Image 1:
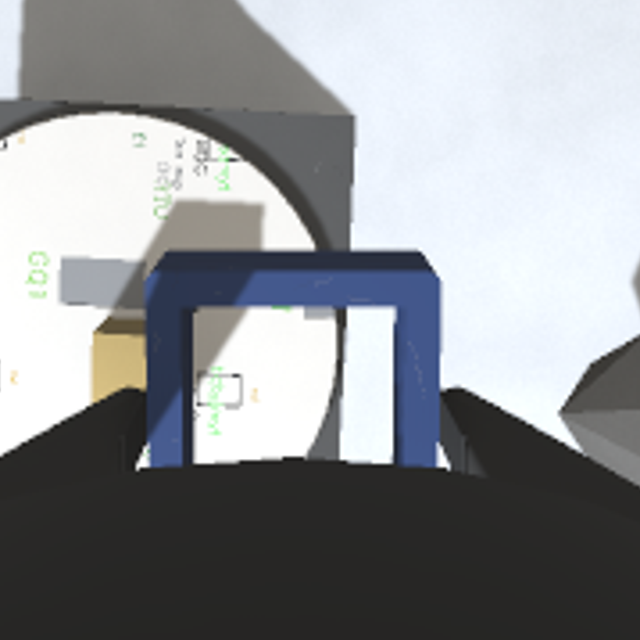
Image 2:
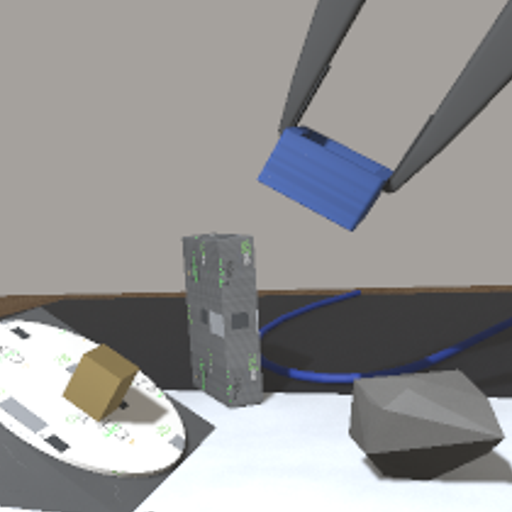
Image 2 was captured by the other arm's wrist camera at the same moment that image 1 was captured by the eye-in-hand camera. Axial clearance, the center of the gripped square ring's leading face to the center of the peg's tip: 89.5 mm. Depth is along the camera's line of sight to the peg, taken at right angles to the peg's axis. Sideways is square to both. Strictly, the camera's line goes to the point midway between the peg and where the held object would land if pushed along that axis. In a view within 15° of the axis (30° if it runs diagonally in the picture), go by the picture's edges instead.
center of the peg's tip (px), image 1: (135, 380)
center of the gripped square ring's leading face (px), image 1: (293, 381)
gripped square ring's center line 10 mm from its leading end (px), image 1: (293, 399)
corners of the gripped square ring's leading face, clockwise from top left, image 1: (159, 249), (427, 249), (422, 504), (164, 504)
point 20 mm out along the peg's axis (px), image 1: (123, 400)
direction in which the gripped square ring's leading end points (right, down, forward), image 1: [0.00, -0.04, 1.00]
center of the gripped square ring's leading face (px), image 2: (312, 199)
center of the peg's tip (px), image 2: (112, 361)
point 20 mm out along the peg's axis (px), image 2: (133, 320)
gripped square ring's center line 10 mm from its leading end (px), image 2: (327, 174)
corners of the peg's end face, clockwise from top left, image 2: (83, 353), (103, 343), (140, 368), (121, 380)
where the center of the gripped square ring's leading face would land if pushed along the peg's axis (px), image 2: (194, 392)
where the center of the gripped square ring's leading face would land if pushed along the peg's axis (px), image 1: (293, 293)
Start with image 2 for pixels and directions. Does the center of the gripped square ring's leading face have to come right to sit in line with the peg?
no
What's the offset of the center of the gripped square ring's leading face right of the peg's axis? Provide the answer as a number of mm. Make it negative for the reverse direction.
35.5
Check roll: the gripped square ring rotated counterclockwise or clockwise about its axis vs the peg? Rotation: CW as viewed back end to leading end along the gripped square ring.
counterclockwise
